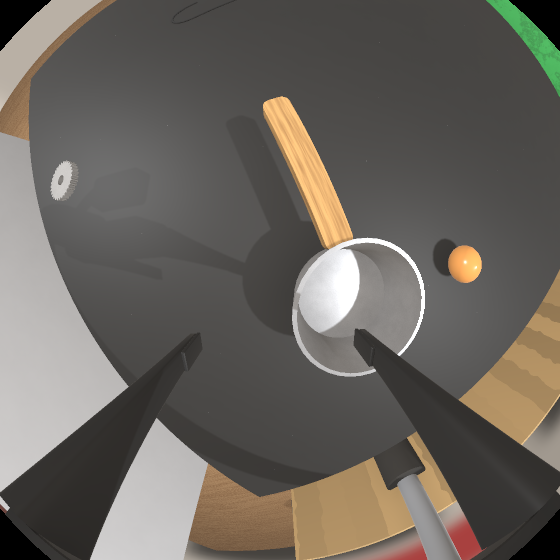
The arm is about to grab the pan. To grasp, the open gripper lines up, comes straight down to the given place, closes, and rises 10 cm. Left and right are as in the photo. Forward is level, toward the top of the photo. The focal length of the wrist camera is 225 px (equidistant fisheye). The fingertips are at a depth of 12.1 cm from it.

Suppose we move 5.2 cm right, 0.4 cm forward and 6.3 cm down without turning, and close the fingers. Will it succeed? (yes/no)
yes
